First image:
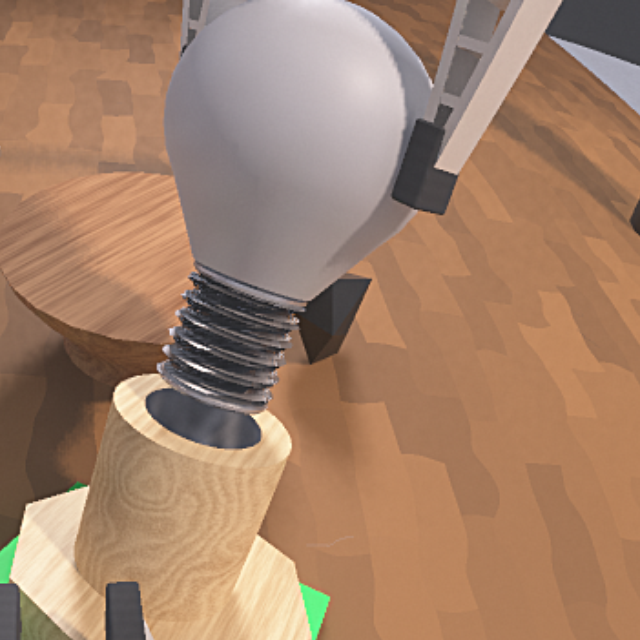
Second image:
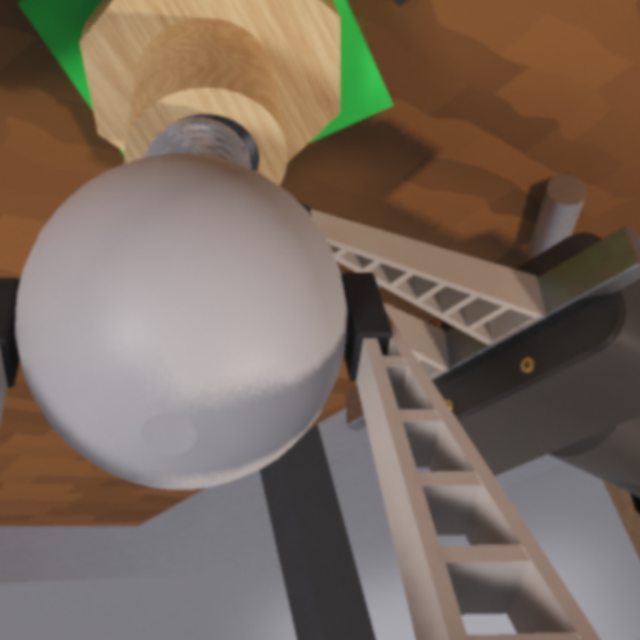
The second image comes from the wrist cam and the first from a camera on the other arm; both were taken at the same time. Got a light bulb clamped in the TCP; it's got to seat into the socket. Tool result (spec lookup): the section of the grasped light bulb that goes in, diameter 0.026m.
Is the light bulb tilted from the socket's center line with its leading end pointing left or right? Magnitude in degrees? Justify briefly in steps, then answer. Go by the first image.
Leading end at (211, 390)
50 mm back along its center line: (289, 168)
If it were straight, that would be at (280, 166)
The difference has a component of 9.8 px right
At about 5.06 px/mm, that's 9.8 / 5.06 = 1.9 mm
Its tail end leans asin(1.9 / 50) = 2° that way, so its leading end points left
=> 2° left
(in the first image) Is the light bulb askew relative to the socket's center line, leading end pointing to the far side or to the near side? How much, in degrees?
7° to the near side
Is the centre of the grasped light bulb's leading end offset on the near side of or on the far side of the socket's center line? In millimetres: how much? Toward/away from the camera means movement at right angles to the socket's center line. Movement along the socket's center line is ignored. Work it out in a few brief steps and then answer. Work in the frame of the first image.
The first image: leading end at (211, 390), socket at (204, 416)
The second image: leading end at (197, 165), socket at (205, 160)
Let g be the gap along the axis, d the offset away from the first image's camera, and s the offset to the right in the first image
s ≈ -0.2 mm
In the first image it looks 5.9 mm out along the axis: 0.91 g + 0.41 d = 5.9
In the second image it looks 1.1 mm out along the axis: 0.54 g - 0.66 d - 0.52 s = 1.1
Solving: g = 5.2 mm, d = 2.8 mm
=> 2.8 mm to the far side
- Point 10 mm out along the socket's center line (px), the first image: (217, 375)
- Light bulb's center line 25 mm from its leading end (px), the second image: (192, 217)
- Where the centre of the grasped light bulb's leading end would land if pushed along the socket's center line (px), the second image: (197, 153)
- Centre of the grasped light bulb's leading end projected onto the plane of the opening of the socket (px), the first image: (204, 411)
